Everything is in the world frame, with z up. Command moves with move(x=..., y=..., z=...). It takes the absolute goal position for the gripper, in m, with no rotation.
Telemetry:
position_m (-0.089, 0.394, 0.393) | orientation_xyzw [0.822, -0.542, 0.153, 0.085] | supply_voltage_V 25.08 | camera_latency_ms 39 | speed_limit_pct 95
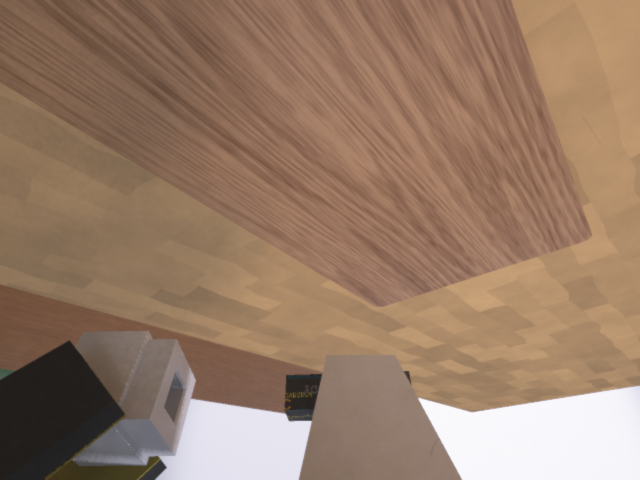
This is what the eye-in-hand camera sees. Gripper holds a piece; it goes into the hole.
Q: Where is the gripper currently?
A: (-0.089, 0.394, 0.393)

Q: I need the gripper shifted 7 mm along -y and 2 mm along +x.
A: move(x=-0.087, y=0.387, z=0.393)
